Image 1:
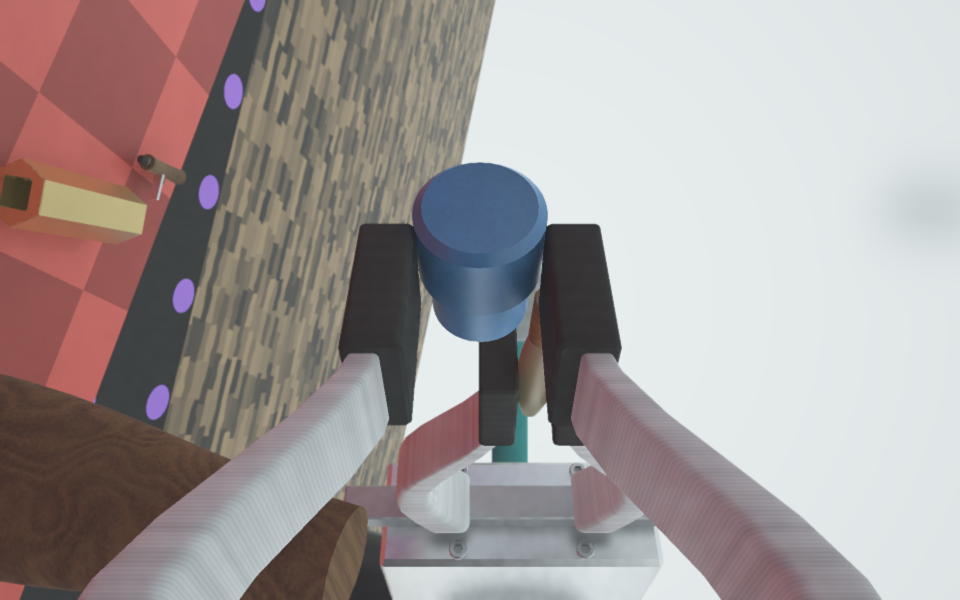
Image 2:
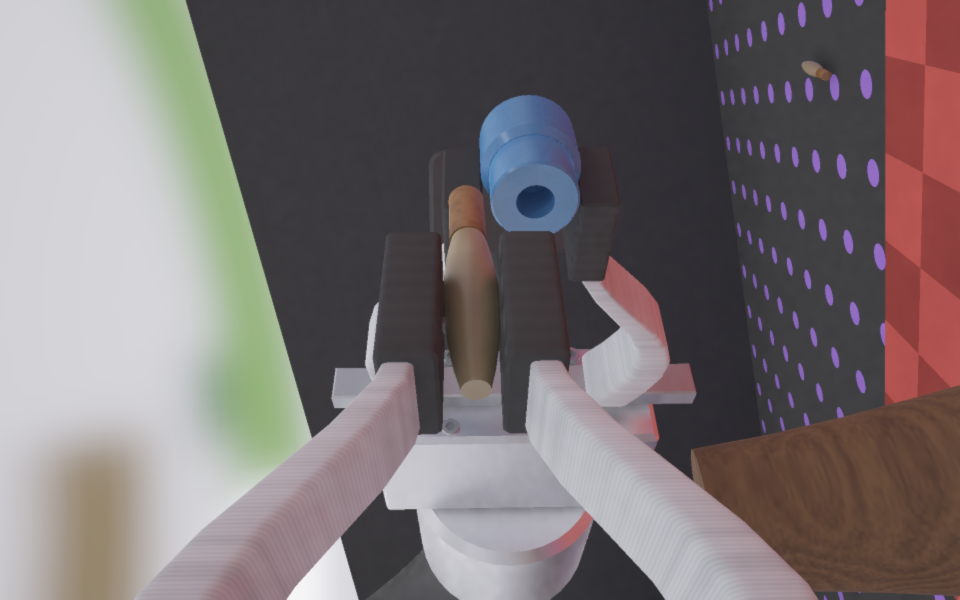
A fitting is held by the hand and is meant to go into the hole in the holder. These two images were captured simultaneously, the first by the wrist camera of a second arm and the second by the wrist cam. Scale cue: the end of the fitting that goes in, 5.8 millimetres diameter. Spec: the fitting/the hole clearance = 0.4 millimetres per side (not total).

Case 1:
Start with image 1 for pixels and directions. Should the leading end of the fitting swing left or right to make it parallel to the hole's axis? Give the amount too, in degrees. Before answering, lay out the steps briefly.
Leading end at (552, 298)
30 mm back along its center line: (535, 382)
If it were straight, that would be at (539, 378)
The difference has a component of 3.6 px left
At about 5.01 px/mm, that's 3.6 / 5.01 = 0.7 mm
Its tail end leans asin(0.7 / 30) = 1° that way, so its leading end points right
So: 1° left

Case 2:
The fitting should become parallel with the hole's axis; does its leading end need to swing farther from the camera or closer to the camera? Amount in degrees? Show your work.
Leading end at (552, 298)
30 mm back along its center line: (535, 382)
If it were straight, that would be at (539, 378)
The difference has a component of 4.9 px closer to the camera
At about 4.52 px/mm, that's 4.9 / 4.52 = 1.1 mm
Its tail end leans asin(1.1 / 30) = 2° that way, so its leading end points farther from the camera
So: 2° closer

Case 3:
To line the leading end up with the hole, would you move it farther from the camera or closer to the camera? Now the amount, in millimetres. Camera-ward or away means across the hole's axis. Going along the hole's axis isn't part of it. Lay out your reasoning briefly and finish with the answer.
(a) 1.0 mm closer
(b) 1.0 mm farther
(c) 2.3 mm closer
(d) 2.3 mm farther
Leading end at (552, 298), hole at (480, 301)
Gap along the axis ≈ 0.8 mm
Pushed straight in, it lands at (552, 295)
Its miss has a component of 11.8 px farther from the camera
Scale that way ≈ 5.18 px/mm
Offset = 11.8 / 5.18 = 2.3 mm
So: c

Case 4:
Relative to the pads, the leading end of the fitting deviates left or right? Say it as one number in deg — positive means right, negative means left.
2
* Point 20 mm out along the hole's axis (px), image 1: (480, 358)
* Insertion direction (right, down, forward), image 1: [0.00, -0.53, -0.85]
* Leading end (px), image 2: (466, 199)
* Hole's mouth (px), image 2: (535, 202)
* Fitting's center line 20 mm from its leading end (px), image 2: (470, 275)
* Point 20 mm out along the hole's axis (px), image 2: (546, 274)
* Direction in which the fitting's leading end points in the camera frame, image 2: [-0.04, -0.67, 0.74]
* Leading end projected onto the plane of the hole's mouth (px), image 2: (465, 197)

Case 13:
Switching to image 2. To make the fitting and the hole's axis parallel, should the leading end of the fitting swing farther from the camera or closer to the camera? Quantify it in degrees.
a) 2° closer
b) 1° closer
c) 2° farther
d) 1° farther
c

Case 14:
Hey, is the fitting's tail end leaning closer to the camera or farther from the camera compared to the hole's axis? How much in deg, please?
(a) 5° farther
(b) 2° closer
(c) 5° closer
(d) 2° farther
d
